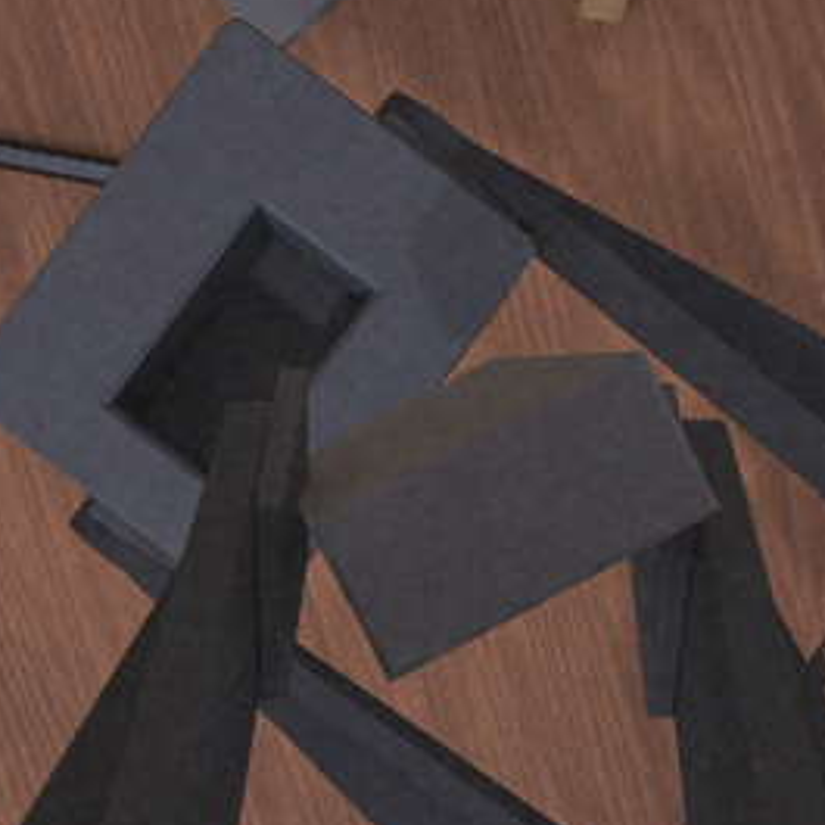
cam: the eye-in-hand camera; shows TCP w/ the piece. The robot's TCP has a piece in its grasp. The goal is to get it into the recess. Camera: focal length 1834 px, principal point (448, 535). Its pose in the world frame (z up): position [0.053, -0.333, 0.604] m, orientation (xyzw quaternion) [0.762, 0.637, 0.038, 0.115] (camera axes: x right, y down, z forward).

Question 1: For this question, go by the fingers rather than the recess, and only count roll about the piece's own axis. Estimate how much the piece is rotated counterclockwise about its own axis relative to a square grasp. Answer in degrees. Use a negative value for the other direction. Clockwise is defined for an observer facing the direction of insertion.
29.2
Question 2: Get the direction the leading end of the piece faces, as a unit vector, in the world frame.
[0.09, -0.22, -0.97]
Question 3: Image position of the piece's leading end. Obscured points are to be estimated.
(412, 463)
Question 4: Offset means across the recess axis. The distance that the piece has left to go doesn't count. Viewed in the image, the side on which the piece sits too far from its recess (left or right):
Right
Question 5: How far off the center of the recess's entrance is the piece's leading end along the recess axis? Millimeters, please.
Can't tell exactly when looking along the axis: roughly 22 to 48 mm. A side view would help.
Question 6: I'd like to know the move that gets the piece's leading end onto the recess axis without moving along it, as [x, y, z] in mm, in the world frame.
[-20.2, -19.5, -0.4]
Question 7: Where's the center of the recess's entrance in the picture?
(242, 346)
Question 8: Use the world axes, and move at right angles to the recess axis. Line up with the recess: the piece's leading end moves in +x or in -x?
-x
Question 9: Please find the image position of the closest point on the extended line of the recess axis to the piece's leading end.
(215, 322)
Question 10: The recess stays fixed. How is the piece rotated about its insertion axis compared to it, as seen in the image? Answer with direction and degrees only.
clockwise 25.8 degrees
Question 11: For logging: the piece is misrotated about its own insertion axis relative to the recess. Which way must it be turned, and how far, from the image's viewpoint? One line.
counterclockwise 25.8 degrees
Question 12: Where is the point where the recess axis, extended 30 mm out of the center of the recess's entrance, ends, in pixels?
(222, 328)
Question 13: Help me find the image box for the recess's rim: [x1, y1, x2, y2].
[108, 202, 375, 490]
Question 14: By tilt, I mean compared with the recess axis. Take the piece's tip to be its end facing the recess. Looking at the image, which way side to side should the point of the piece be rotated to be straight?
Right
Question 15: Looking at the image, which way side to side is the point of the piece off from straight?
Left
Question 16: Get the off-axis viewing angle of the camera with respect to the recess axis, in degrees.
6.2°
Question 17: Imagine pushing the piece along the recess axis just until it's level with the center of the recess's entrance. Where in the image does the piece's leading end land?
(408, 466)
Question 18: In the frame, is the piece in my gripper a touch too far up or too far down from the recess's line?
down
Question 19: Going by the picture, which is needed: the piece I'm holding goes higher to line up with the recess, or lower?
higher
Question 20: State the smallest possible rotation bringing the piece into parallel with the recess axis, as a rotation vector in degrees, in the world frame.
[4, -4, 1]
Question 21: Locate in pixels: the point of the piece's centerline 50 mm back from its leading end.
(465, 490)
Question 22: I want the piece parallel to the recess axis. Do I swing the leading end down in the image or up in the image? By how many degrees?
down, 3.4°
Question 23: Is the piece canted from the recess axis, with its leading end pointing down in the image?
no
